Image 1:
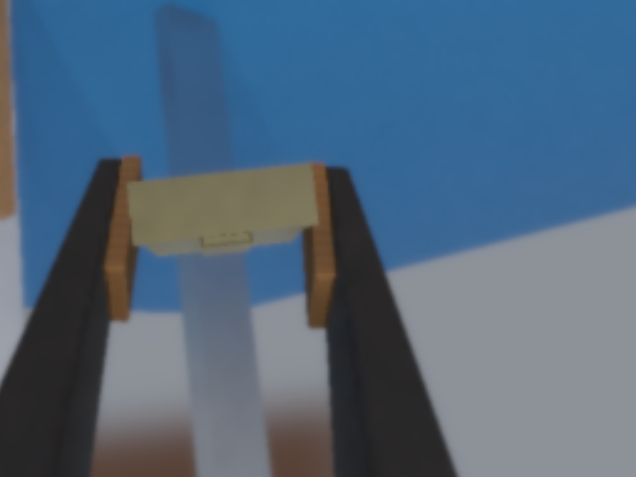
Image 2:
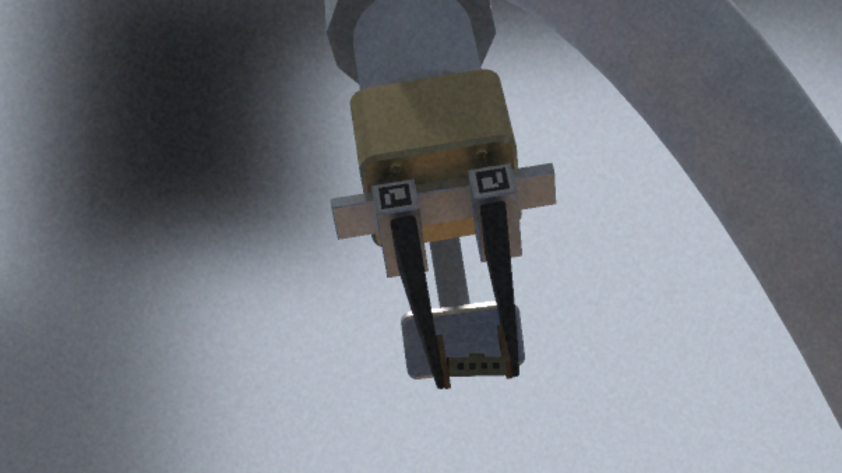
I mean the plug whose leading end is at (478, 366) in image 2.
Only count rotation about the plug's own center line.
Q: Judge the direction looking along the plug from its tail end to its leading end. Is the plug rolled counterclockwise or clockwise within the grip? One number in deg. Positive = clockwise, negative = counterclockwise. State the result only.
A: -8.4
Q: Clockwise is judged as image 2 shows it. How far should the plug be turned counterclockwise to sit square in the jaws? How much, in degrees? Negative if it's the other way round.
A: 8.4
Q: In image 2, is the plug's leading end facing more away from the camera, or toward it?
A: toward
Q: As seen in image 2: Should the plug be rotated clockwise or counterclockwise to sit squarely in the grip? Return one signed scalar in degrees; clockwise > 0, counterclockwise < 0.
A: -8.4
